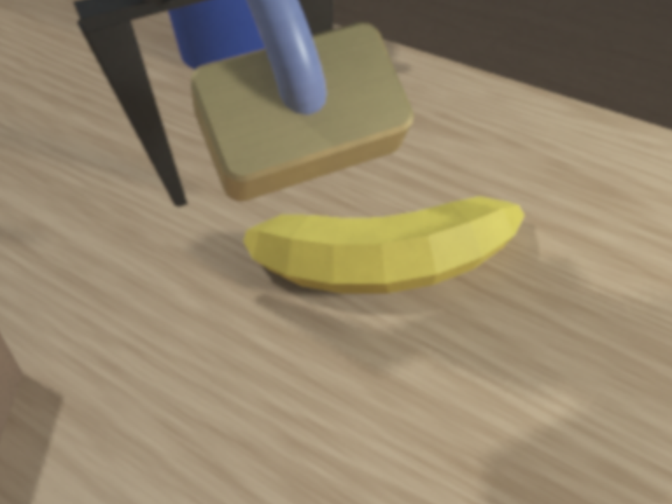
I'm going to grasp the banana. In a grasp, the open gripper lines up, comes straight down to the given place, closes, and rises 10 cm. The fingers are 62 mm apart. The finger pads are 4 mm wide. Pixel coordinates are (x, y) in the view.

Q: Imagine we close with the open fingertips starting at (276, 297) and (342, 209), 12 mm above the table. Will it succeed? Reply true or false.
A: true
